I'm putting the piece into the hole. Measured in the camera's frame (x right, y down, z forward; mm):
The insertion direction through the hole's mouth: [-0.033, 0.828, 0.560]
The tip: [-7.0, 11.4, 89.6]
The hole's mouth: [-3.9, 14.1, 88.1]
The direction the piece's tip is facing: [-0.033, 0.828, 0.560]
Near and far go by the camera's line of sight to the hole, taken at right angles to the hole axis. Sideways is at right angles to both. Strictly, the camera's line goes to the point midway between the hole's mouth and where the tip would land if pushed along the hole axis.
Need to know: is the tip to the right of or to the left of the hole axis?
left

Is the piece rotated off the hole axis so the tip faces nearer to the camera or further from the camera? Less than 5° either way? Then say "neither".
neither

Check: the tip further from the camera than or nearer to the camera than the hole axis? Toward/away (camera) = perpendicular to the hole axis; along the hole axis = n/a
further
